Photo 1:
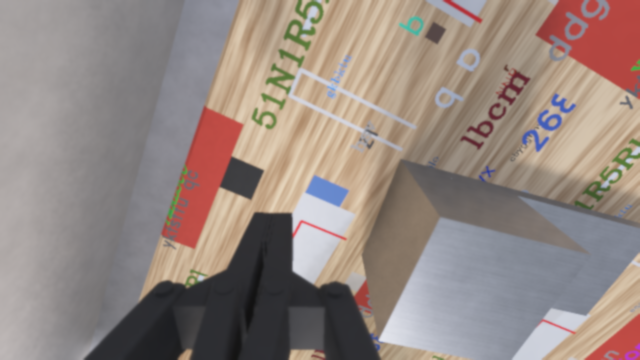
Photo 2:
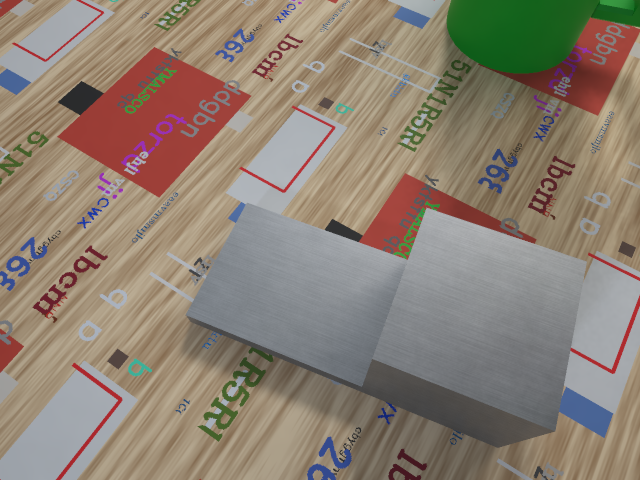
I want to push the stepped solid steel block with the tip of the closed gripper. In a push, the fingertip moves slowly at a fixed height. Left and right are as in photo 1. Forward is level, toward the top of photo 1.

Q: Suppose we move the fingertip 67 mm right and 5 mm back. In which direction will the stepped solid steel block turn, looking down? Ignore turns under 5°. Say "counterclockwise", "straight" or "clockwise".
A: clockwise

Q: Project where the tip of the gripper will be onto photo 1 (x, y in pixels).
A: (446, 240)

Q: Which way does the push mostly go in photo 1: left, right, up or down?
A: right

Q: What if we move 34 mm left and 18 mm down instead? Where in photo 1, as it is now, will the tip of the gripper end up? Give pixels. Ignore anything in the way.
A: (200, 207)
